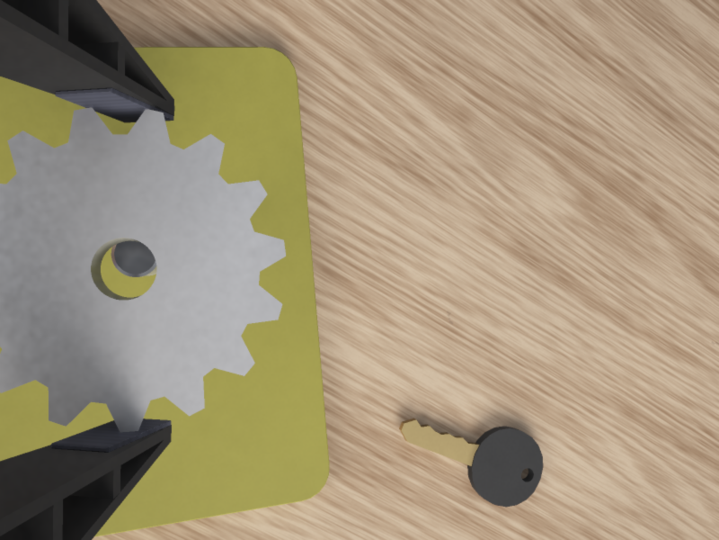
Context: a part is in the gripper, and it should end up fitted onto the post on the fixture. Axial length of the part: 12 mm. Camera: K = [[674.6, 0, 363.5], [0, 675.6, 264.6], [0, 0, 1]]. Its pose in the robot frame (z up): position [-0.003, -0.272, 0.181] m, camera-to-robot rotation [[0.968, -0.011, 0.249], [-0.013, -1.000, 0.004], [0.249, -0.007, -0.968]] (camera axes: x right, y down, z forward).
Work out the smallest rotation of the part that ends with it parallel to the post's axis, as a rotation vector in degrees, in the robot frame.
[0, 0, 0]
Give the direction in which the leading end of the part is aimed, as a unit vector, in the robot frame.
[0.00, 0.00, -1.00]
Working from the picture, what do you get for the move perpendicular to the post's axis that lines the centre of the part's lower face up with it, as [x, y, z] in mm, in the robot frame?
[0.4, 2.9, 0.0]
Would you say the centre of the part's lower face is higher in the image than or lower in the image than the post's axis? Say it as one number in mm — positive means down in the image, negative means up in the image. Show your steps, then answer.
Leading end at [130, 269], post at [135, 253]
Gap along the axis ≈ 6.5 mm
Pushed straight on, it lands at [133, 269]
Its miss has a component of 15.2 px down in the image
Scale that way ≈ 5.23 px/mm
Offset = 15.2 / 5.23 = 2.9 mm
Answer: +2.9
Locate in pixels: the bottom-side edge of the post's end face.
[135, 274]
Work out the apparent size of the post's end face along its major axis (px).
42 px
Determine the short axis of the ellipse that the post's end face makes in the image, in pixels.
40 px
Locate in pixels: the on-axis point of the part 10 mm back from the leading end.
[125, 269]
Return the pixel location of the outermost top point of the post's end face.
[135, 233]
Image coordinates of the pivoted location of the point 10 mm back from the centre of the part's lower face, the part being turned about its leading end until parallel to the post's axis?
[125, 269]
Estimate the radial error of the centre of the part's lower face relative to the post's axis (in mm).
2.9 mm
